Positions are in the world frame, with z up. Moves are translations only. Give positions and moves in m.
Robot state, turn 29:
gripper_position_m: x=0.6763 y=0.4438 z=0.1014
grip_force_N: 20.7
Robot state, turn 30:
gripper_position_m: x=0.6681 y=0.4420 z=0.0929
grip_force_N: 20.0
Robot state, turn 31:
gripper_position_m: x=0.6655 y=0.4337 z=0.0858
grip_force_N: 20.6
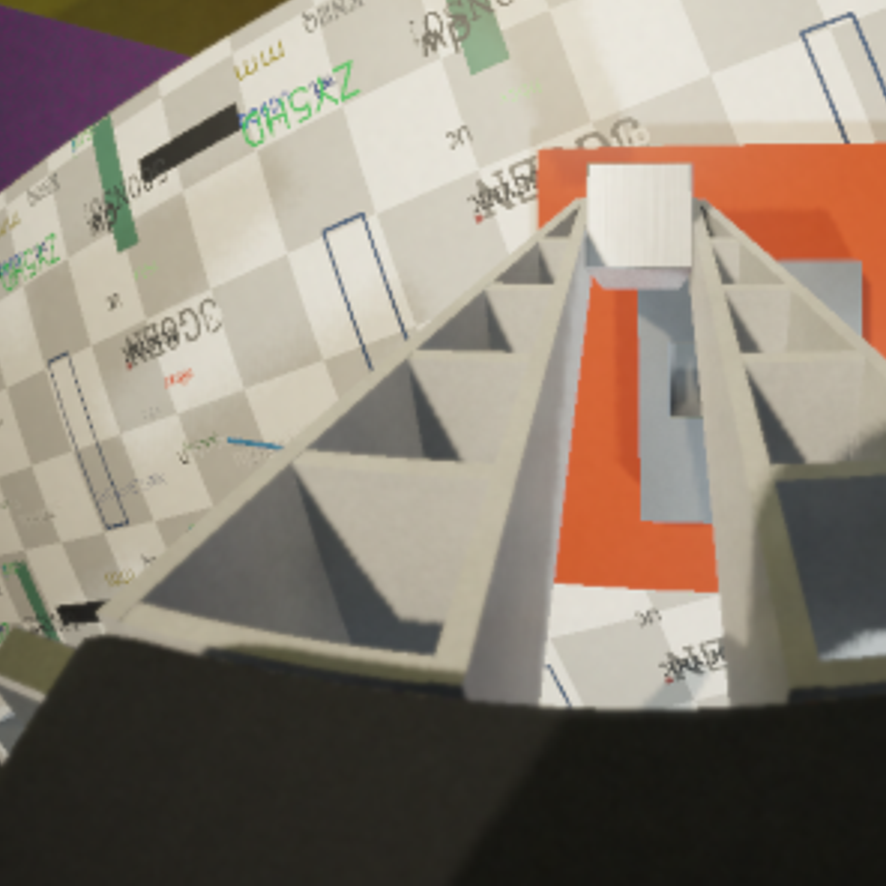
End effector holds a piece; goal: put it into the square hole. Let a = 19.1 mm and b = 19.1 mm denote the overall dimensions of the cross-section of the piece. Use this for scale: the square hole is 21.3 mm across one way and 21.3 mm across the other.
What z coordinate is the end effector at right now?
0.0858

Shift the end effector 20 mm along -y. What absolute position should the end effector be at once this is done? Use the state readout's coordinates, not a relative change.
x=0.6655 y=0.4137 z=0.0858

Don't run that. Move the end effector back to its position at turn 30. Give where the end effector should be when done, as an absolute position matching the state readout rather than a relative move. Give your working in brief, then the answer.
Now at x=0.6655 y=0.4337 z=0.0858
Move by x=0.0026 y=0.0083 z=0.0071
x: 0.6655 + 0.0026 = 0.6681
y: 0.4337 + 0.0083 = 0.4420
z: 0.0858 + 0.0071 = 0.0929
Answer: x=0.6681 y=0.4420 z=0.0929
